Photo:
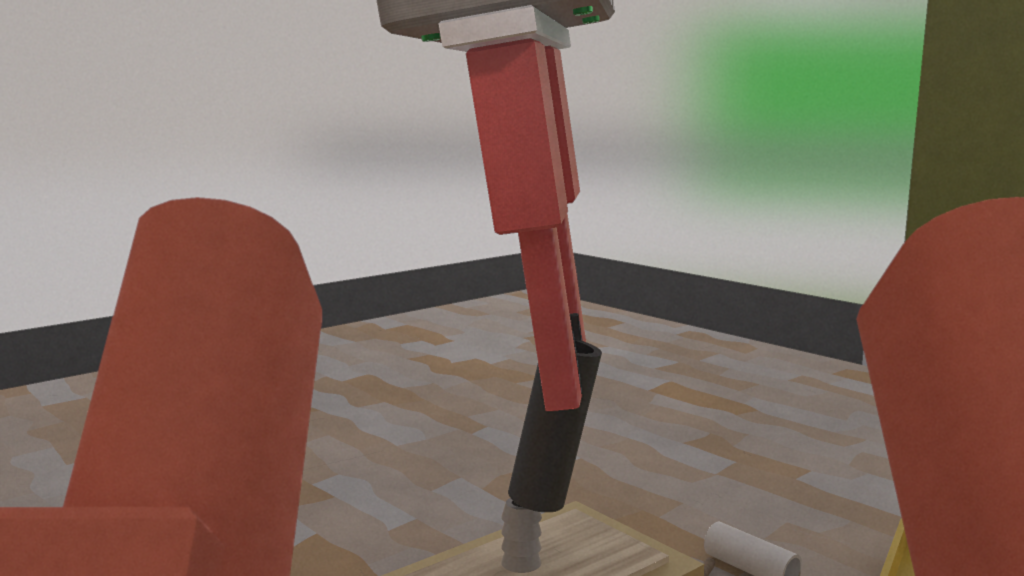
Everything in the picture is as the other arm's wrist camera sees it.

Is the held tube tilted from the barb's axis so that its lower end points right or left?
left
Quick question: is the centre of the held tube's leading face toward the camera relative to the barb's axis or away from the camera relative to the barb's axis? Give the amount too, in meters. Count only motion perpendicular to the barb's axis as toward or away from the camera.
toward, 0.0012 m
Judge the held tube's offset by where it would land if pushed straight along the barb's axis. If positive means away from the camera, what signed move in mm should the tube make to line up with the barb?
+1.2 mm
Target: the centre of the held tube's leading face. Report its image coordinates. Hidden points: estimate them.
(535, 498)
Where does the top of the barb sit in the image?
(521, 502)
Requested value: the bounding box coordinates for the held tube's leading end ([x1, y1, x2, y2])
[507, 484, 564, 513]
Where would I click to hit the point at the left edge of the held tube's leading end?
(507, 492)
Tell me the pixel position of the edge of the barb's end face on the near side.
(521, 509)
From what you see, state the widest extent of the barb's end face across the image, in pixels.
32 px
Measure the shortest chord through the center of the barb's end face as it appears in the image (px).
14 px
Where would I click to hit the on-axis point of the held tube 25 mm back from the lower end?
(554, 422)
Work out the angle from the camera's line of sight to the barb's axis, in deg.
64.5 degrees
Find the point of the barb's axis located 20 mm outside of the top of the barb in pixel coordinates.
(522, 440)
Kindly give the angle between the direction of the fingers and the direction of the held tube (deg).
21.2 degrees
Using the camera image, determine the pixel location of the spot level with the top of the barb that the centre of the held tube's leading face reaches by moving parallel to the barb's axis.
(535, 504)
